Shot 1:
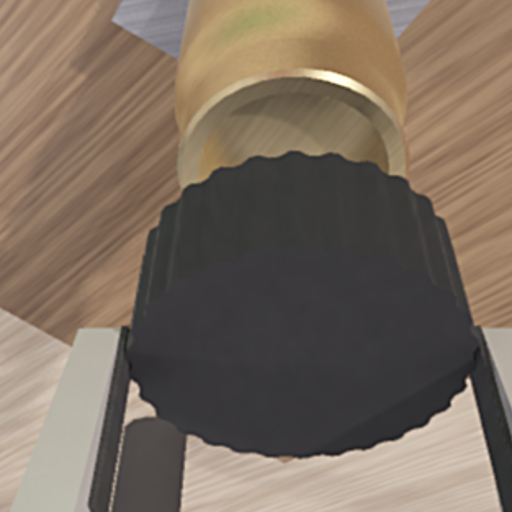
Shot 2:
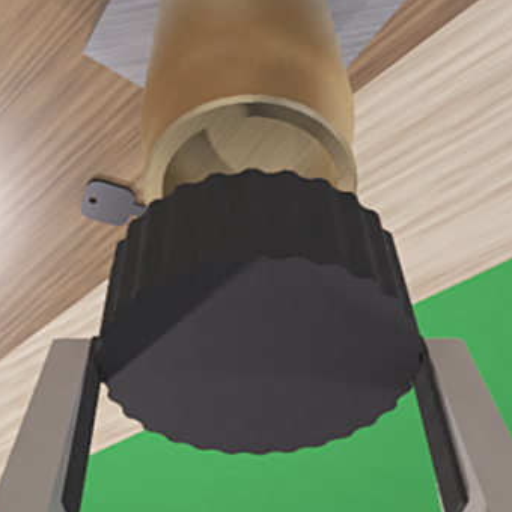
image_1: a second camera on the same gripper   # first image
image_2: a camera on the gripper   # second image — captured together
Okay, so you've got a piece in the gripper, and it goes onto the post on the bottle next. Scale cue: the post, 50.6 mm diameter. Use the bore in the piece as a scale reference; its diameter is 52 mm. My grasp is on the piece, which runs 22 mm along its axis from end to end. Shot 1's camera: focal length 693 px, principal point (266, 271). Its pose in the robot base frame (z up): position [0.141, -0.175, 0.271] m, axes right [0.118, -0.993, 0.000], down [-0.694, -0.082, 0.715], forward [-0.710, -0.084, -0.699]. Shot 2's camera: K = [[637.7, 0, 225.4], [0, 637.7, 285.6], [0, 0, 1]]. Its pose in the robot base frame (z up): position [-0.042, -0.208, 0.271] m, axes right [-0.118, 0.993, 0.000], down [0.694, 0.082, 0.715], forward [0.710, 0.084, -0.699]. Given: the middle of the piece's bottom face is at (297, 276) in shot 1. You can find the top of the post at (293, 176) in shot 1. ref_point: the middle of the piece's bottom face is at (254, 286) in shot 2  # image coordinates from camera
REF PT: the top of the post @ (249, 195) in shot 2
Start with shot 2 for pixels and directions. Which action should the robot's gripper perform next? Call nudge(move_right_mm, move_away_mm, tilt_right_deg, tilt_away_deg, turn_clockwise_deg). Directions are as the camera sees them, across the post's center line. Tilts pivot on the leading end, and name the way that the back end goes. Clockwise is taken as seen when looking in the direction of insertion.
nudge(-0.1, 0.2, 0, 0, 0)

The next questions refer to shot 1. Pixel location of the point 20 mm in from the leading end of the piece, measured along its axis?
(300, 363)

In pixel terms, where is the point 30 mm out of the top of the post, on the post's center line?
(297, 275)

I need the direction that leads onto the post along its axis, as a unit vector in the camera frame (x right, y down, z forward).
[0.00, -0.72, 0.70]

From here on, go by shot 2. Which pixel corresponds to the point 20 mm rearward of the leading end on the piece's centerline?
(257, 365)

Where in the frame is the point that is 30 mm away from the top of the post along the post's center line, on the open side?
(253, 286)

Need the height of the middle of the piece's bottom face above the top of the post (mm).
30 mm

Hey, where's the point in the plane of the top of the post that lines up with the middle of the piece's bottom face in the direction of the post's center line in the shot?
(250, 194)

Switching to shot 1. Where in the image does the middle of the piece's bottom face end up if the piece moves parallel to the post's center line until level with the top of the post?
(292, 177)
